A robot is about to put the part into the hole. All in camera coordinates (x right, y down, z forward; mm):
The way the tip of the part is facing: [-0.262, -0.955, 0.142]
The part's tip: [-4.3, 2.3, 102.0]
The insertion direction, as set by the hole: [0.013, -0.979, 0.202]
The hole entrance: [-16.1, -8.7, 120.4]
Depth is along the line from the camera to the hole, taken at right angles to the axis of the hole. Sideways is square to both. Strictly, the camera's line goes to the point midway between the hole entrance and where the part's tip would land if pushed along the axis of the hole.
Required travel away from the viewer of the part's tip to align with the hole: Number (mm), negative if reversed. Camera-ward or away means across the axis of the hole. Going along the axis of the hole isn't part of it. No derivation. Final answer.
17

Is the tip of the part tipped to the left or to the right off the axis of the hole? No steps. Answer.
Left

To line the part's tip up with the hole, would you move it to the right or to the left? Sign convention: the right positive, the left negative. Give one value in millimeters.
-10

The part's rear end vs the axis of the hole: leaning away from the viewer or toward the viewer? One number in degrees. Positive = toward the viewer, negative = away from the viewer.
-2
